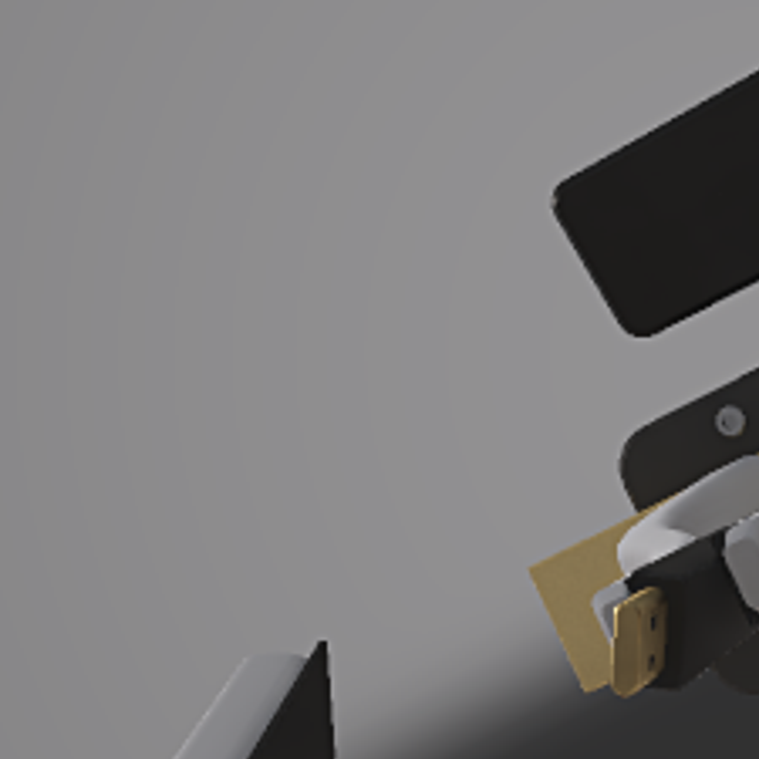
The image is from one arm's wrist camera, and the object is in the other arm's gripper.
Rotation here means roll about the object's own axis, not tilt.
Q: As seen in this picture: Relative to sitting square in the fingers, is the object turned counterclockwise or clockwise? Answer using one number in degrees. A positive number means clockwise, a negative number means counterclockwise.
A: 30

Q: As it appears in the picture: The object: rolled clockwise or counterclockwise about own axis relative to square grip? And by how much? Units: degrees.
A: 30° clockwise

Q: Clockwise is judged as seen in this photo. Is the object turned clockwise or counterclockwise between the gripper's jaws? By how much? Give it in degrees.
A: 30° clockwise
